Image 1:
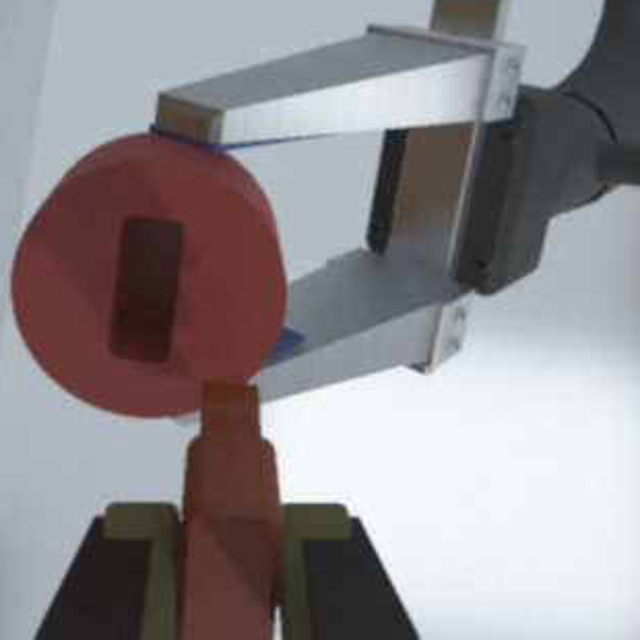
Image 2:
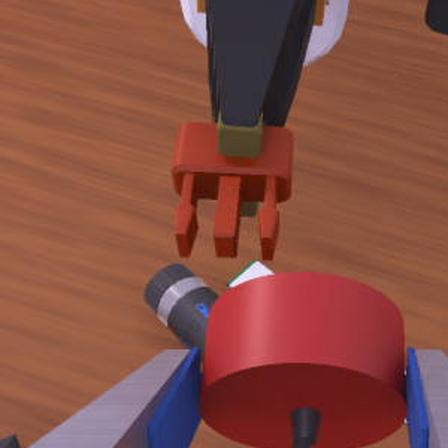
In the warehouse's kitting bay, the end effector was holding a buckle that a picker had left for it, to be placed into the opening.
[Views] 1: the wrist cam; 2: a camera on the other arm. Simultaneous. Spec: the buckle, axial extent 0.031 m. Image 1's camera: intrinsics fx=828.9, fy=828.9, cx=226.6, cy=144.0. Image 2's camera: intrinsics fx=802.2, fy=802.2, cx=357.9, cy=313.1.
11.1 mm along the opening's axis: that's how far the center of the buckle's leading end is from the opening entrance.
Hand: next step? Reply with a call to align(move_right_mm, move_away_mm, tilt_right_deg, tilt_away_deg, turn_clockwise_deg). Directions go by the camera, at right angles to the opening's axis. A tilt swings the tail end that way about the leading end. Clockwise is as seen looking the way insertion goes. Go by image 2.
align(18.9, 12.1, 0, 0, 4)
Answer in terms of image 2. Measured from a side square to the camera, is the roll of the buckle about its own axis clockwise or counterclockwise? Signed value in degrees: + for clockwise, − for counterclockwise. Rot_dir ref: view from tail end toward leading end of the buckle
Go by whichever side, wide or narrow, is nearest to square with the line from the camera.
8
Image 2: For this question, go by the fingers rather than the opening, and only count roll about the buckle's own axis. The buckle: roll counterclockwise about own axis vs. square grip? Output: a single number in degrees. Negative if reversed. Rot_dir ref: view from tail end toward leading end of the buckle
-3
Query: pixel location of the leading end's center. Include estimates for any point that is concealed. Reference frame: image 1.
[226, 444]
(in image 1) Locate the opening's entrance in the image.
[146, 290]
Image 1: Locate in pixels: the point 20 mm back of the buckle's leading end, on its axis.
[226, 541]
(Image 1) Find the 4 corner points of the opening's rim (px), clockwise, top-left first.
[122, 213], [186, 221], [168, 364], [106, 357]
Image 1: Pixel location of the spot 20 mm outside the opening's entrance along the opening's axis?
[131, 352]
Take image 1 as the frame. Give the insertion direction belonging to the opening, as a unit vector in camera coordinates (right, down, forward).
[0.00, -0.22, 0.97]
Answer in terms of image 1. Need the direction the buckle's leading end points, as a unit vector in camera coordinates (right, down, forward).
[0.00, -0.22, 0.97]
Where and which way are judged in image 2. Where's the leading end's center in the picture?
[224, 247]
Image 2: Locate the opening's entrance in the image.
[309, 329]
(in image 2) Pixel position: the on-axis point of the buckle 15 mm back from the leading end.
[231, 192]
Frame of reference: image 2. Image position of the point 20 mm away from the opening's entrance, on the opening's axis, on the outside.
[311, 255]
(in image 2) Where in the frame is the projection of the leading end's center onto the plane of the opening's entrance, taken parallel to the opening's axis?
[219, 291]
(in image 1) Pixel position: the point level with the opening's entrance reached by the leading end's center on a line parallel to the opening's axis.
[226, 403]
